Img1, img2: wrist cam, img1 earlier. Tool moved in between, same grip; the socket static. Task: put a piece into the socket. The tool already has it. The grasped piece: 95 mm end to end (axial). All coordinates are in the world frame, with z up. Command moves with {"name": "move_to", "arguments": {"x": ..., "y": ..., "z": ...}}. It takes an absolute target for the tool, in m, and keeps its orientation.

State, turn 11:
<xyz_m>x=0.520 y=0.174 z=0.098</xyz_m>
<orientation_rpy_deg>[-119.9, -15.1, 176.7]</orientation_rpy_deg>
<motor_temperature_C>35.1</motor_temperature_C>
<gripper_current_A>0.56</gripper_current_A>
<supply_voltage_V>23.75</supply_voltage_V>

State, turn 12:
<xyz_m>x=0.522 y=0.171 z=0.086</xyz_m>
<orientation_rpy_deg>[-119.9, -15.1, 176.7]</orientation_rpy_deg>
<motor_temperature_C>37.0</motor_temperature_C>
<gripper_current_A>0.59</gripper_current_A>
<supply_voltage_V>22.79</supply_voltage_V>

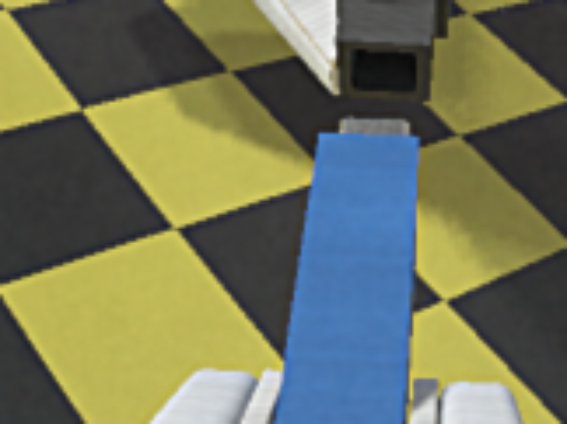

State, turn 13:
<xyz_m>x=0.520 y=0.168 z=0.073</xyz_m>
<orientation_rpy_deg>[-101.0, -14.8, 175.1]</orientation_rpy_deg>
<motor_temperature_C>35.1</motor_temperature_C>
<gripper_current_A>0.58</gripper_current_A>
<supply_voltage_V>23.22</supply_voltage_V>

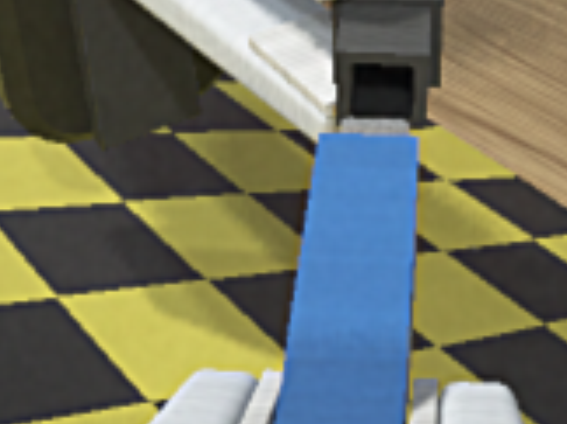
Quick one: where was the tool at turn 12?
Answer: x=0.522 y=0.171 z=0.086
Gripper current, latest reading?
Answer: 0.58 A
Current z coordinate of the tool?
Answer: 0.073 m
